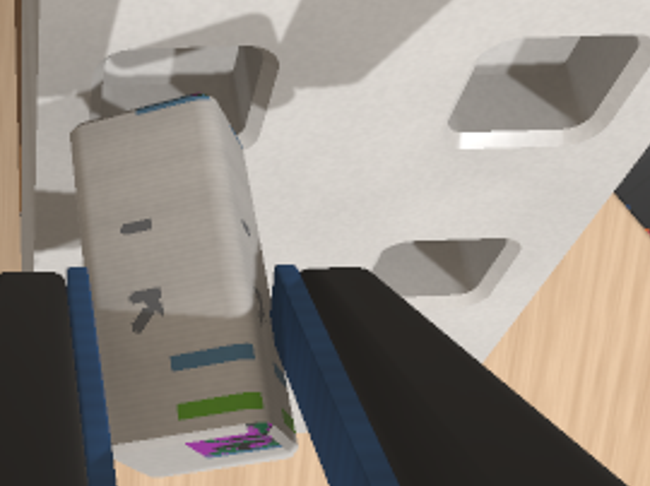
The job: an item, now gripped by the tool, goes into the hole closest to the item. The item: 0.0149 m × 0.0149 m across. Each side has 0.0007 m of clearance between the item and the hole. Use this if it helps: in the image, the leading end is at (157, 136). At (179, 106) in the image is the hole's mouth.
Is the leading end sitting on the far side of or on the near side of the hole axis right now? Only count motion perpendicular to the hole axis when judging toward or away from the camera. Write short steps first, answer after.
Leading end at (157, 136), hole at (179, 106)
Gap along the axis ≈ 4.6 mm
Pushed straight in, it lands at (152, 101)
Its miss has a component of 9.6 px to the near side
Scale that way ≈ 5.79 px/mm
Offset = 9.6 / 5.79 = 1.7 mm
Answer: near side
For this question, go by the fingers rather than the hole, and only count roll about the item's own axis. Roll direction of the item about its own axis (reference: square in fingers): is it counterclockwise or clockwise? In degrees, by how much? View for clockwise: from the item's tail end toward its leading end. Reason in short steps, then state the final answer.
Across its leading end, its midline runs from (94, 151) to (222, 119)
Square in the fingers, that would run from (91, 140) to (223, 132)
So it's rolled about 23° counterclockwise
Answer: 23 degrees counterclockwise
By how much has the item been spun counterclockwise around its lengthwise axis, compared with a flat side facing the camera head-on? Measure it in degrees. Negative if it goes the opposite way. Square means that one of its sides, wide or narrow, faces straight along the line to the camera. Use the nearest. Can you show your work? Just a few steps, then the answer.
Across its leading end, its midline runs from (94, 151) to (222, 119)
Square to the camera, that would run from (91, 145) to (224, 126)
So it's rolled about 13° counterclockwise
Answer: 13
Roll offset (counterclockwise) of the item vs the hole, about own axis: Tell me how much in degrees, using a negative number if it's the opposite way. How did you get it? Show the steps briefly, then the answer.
Across its leading end, its midline runs from (94, 151) to (222, 119)
Matched to the hole, that would run from (91, 140) to (223, 132)
So it's rolled about 24° counterclockwise
Answer: 24
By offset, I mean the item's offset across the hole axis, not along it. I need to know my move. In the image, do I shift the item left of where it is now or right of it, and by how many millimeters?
Right of it, 2.7 mm
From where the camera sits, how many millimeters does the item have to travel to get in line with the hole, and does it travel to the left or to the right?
2.7 mm, to the right
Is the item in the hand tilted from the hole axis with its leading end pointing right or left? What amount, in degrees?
0 degrees
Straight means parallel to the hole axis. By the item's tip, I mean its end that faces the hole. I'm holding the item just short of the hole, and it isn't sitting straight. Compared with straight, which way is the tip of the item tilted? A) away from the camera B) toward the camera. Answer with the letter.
B
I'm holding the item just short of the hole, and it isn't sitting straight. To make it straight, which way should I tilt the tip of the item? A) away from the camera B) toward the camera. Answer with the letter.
A
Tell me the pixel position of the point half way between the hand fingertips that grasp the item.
(178, 297)
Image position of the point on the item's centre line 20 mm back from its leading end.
(185, 325)
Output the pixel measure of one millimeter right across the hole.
9.6
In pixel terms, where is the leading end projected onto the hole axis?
(185, 141)
